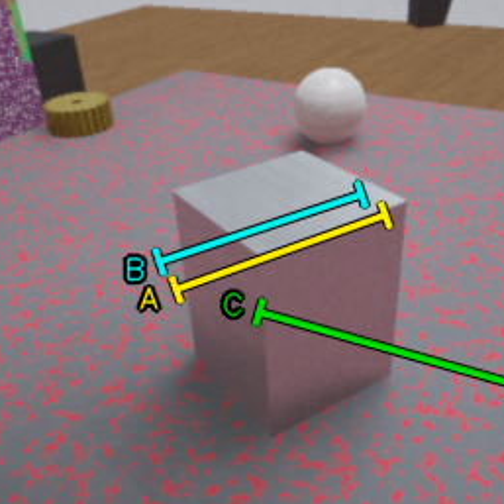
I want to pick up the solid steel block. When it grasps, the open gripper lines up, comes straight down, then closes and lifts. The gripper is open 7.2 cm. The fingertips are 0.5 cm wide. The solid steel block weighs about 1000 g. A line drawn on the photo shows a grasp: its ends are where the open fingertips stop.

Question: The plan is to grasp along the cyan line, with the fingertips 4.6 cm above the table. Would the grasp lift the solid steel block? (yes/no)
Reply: yes
